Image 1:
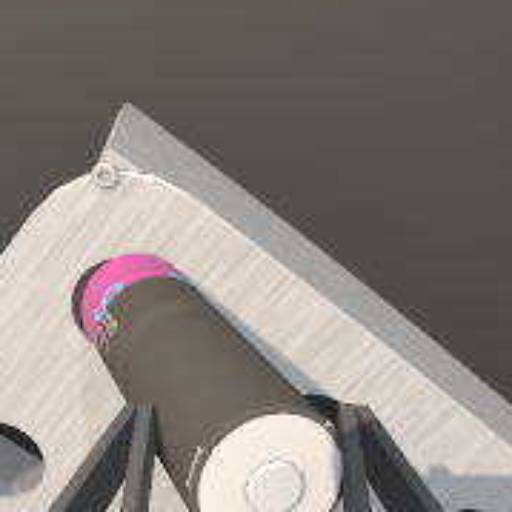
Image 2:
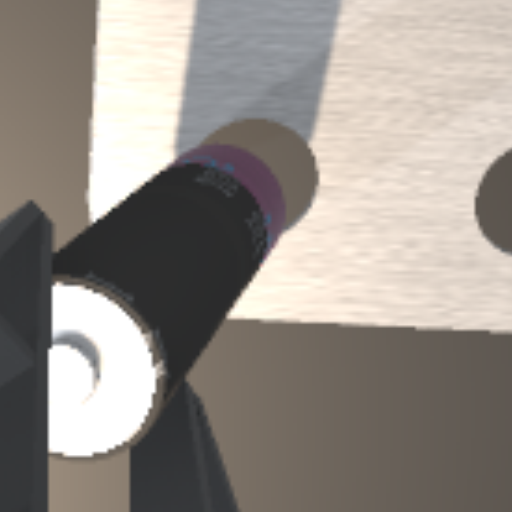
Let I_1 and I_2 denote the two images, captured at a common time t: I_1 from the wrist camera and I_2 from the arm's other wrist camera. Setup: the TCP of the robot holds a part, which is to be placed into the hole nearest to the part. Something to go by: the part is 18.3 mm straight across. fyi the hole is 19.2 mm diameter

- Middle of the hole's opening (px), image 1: (124, 307)
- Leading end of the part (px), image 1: (134, 305)
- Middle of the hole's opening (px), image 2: (252, 181)
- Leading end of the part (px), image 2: (220, 208)
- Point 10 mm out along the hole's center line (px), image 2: (260, 209)
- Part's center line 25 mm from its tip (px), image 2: (175, 256)
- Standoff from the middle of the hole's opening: 9 mm
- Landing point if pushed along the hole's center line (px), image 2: (215, 184)
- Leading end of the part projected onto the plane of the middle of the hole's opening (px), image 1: (139, 283)

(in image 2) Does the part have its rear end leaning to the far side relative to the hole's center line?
No

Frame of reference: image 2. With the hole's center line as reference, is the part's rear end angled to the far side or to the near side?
Near side

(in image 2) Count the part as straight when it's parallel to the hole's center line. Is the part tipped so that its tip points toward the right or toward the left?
Its tip points toward the right.

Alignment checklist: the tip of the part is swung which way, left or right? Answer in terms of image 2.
right
